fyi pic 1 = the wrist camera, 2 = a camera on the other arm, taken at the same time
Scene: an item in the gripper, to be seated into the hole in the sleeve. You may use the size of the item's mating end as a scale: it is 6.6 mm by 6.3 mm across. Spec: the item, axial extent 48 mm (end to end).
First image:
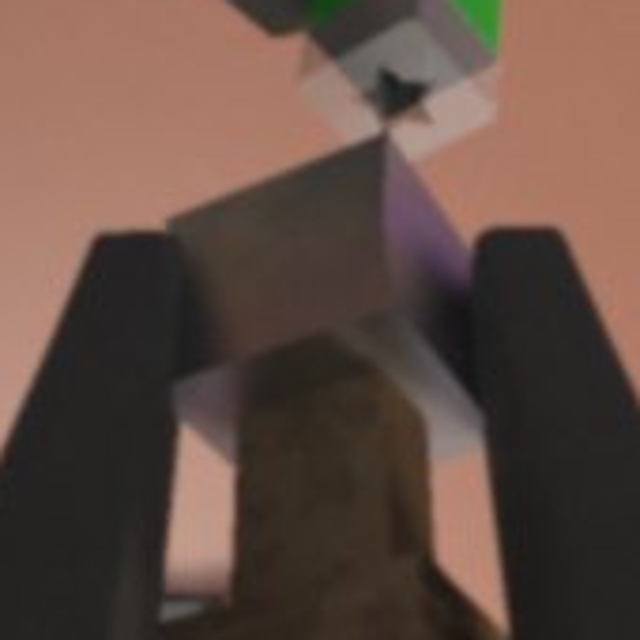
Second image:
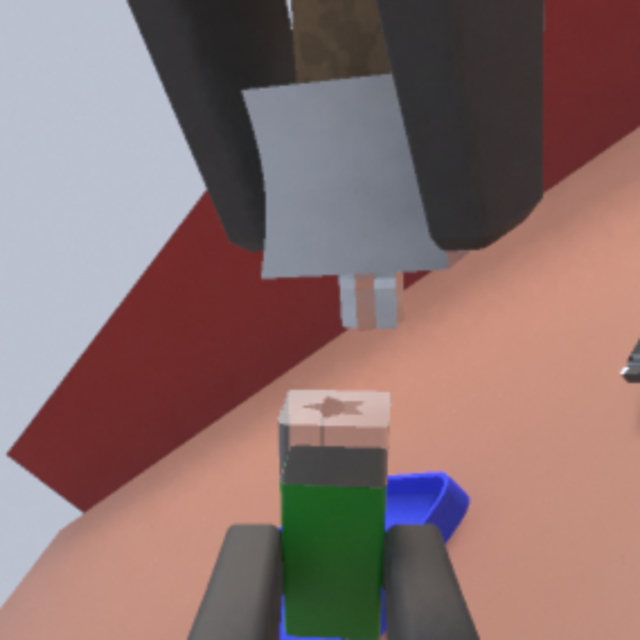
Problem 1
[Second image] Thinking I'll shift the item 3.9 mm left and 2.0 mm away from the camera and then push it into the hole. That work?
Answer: No. Tilt the item's rear end 4° right and 5° toward the camera, pivoting on its tip. Twist it 10° counterclockwise, as seen from its rear end. Then make that move, and guide it straight in.

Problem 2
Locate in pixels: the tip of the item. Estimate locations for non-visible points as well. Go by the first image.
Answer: [329, 190]

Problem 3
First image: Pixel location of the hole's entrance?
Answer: [395, 101]

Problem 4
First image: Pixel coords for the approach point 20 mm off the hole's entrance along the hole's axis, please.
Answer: [372, 286]

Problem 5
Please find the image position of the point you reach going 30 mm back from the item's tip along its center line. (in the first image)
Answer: [333, 530]

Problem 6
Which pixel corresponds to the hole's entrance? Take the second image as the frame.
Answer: [336, 407]

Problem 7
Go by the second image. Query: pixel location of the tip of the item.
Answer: [374, 326]

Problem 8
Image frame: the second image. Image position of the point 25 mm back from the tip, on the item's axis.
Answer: [361, 40]

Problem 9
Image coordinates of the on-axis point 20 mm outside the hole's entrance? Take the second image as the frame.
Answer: [338, 213]

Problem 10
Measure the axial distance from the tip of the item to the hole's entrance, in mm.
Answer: 9.5 mm

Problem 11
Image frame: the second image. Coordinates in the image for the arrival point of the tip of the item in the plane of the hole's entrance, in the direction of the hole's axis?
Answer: [371, 413]

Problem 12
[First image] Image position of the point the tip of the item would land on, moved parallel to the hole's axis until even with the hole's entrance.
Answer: [342, 108]

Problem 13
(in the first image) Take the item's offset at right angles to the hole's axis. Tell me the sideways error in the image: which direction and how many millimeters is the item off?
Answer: Left, 4.2 mm

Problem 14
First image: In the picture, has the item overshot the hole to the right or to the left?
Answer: It has overshot to the left.
